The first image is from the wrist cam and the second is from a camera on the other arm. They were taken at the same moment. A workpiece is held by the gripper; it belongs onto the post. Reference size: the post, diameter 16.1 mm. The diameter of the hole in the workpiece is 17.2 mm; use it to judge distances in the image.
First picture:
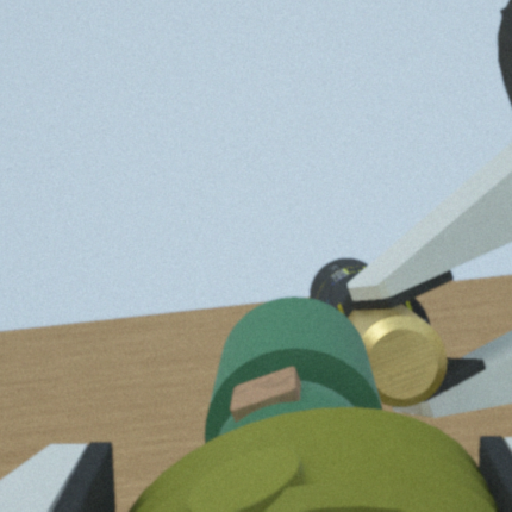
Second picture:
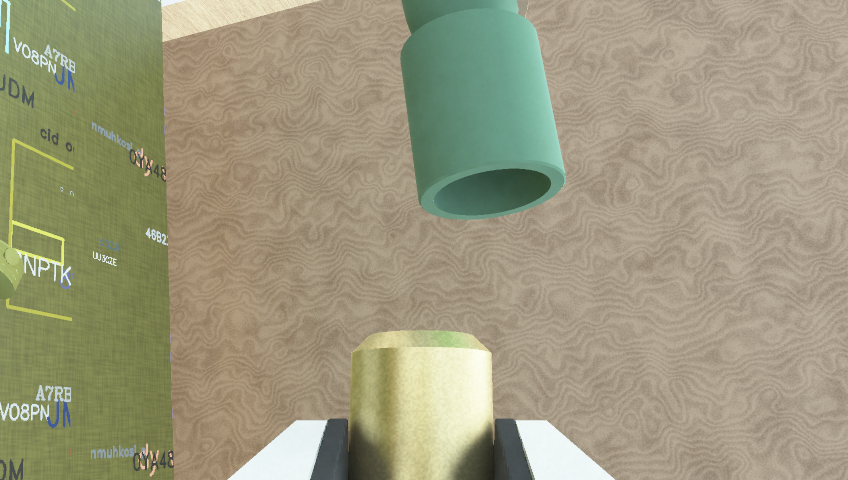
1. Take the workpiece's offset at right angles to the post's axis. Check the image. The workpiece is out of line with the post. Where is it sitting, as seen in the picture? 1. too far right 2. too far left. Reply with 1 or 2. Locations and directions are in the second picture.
1
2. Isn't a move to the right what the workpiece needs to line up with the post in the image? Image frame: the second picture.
No
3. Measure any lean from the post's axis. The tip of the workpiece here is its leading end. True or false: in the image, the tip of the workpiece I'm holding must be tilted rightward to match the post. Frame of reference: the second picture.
False
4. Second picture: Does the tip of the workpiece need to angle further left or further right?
Further left
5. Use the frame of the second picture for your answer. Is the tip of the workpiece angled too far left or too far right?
Too far right
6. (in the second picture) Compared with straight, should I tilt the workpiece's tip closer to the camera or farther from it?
Farther from the camera.
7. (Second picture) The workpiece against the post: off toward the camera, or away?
away
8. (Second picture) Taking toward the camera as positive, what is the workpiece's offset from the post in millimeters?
-17.5 mm
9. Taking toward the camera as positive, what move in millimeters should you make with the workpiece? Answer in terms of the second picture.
17.5 mm
